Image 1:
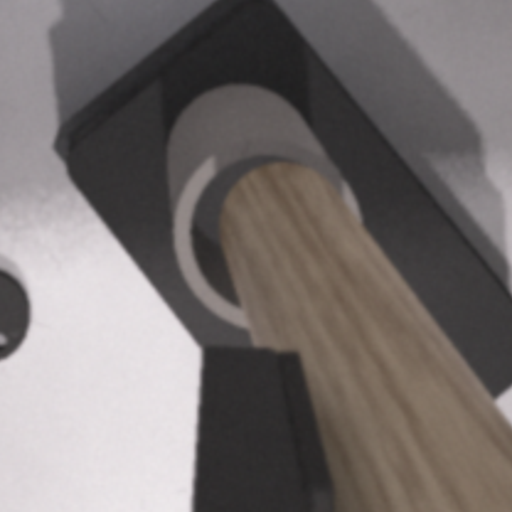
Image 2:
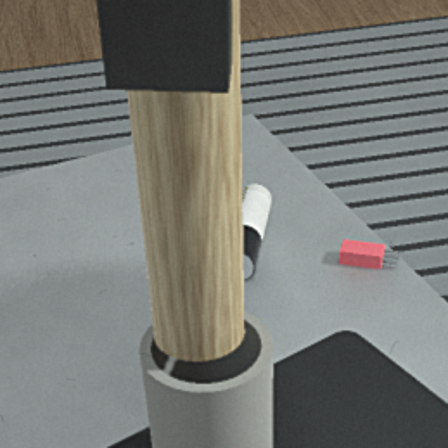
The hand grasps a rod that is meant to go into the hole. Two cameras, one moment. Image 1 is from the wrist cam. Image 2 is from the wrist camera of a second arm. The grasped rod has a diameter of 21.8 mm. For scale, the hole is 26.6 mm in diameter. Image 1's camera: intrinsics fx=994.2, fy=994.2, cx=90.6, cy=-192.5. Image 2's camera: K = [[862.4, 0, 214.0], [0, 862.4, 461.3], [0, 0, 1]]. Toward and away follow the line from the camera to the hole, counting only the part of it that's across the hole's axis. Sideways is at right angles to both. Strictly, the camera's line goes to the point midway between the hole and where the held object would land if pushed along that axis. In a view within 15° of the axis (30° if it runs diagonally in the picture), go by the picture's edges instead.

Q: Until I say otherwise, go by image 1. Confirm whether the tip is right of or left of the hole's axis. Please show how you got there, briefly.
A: Tip at (284, 228), hole at (268, 234)
Gap along the axis ≈ 2.2 mm
Pushed straight in, it lands at (282, 224)
Its miss has a component of 17.0 px right
Scale that way ≈ 5.85 px/mm
Offset = 17.0 / 5.85 = 2.9 mm
Answer: Right
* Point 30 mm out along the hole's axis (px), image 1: (295, 309)
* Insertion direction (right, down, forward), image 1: [0.05, 0.08, 1.00]
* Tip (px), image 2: (199, 332)
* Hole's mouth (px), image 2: (206, 345)
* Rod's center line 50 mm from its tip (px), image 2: (186, 129)
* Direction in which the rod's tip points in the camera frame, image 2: [0.04, 0.69, 0.72]
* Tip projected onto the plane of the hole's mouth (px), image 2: (199, 339)
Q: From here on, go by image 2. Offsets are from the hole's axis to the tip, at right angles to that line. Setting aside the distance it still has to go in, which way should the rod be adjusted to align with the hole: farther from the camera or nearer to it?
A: Nearer
